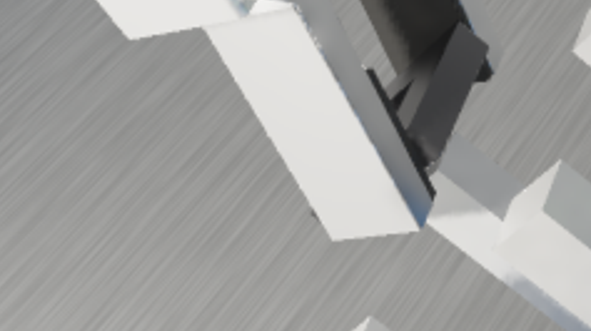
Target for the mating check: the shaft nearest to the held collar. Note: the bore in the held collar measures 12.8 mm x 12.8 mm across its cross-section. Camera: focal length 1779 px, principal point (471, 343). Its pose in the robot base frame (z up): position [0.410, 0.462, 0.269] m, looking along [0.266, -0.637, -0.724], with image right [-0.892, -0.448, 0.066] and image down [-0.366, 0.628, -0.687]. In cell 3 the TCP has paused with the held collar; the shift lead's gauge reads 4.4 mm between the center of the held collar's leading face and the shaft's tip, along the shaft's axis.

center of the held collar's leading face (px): (416, 142)

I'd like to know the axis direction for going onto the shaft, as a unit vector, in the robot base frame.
[-0.82, -0.16, -0.55]
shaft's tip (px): (428, 166)

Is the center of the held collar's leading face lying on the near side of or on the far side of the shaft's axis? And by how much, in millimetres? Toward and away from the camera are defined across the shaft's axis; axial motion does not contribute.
0 mm

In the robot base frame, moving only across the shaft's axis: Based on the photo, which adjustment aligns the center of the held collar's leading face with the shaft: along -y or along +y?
+y
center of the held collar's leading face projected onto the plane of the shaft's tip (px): (435, 157)

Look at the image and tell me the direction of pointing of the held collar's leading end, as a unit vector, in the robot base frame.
[-0.81, -0.17, -0.56]

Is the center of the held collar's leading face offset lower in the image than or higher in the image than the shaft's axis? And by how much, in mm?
higher, 2 mm
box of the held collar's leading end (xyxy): [340, 43, 492, 241]

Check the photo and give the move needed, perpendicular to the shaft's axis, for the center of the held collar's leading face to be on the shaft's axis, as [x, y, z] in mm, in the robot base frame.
[0.7, 1.3, -1.4]
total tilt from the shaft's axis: 1°
